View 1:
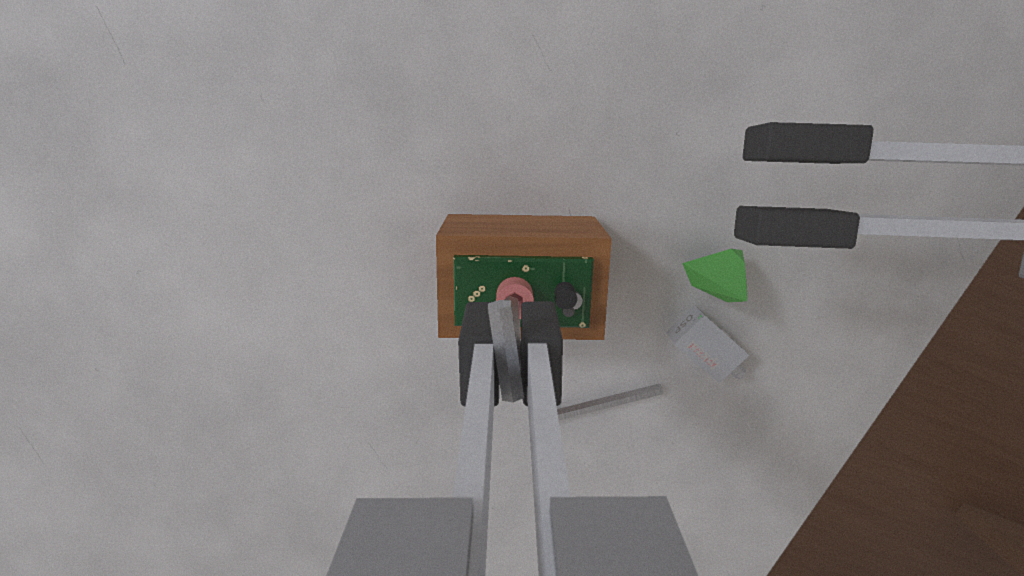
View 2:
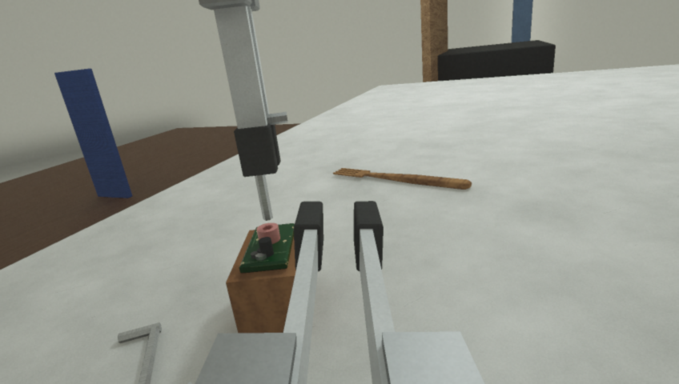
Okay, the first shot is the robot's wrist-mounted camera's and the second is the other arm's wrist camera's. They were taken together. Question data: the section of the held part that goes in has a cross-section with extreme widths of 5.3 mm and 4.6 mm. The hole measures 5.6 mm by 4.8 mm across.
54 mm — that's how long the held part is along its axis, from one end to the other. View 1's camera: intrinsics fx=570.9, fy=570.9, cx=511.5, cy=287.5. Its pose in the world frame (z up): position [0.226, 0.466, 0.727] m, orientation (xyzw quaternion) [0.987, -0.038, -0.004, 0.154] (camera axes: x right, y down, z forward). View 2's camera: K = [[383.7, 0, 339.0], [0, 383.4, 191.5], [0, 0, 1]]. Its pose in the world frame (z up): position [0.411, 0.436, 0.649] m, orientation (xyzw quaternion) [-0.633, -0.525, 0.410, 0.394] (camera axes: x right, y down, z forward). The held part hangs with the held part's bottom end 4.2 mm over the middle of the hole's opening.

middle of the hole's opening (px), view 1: (514, 302)
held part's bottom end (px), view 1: (510, 303)
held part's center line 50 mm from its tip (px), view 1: (511, 381)
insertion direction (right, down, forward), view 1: [0.00, -0.30, 0.95]
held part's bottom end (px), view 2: (268, 218)
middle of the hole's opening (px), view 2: (267, 227)
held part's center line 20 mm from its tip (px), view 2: (261, 183)
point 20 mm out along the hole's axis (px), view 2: (260, 192)
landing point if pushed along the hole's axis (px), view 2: (269, 226)
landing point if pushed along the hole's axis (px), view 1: (510, 299)
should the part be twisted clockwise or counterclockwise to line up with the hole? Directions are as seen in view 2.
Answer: clockwise
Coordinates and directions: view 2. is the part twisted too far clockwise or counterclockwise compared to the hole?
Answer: counterclockwise
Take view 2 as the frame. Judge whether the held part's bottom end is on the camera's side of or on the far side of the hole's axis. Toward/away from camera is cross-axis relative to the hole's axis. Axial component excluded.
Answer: far side
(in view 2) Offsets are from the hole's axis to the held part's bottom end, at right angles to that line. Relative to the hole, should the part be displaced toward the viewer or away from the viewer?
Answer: Toward the viewer
